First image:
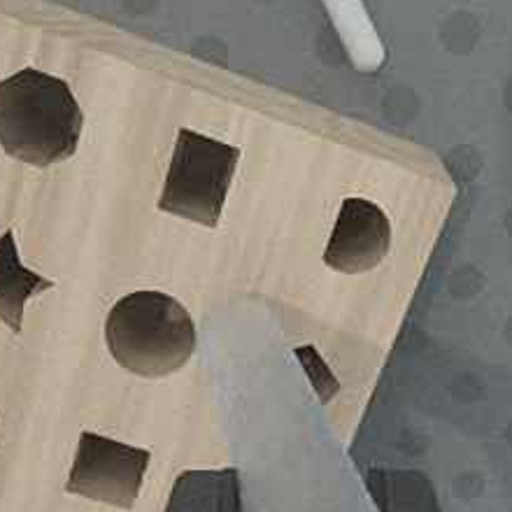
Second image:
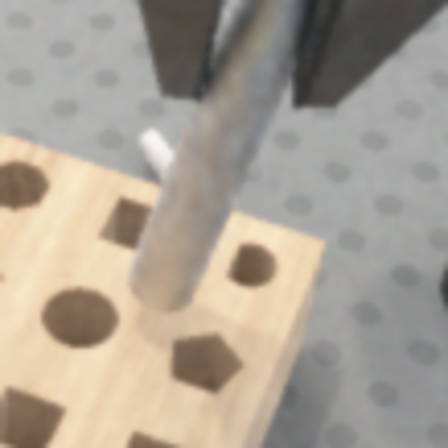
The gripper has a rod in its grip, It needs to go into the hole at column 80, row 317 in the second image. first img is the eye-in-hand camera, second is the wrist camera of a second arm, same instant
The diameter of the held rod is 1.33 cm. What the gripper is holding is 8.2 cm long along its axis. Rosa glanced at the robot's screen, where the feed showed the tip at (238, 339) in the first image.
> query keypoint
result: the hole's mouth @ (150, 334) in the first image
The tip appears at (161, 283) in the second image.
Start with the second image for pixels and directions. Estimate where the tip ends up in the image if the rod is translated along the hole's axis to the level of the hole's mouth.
(158, 313)
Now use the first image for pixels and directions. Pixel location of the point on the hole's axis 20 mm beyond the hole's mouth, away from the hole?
(133, 379)
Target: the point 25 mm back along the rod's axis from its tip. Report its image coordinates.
(262, 398)
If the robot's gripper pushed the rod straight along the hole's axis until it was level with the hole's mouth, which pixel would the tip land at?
(241, 321)
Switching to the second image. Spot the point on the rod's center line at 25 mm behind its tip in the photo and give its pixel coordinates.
(198, 192)
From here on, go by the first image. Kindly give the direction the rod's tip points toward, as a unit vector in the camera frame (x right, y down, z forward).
[-0.18, -0.47, 0.87]
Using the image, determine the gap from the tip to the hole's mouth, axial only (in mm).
8.7
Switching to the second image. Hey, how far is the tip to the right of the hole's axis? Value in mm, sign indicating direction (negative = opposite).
14.6
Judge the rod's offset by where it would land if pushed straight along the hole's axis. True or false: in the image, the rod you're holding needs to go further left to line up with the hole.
True
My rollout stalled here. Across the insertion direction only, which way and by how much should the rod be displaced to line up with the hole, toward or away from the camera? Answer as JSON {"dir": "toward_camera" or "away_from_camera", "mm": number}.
{"dir": "toward_camera", "mm": 2.8}
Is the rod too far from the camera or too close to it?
Too far from the camera, by 2.8 mm.
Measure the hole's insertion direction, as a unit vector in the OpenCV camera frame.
[-0.06, 0.68, 0.73]
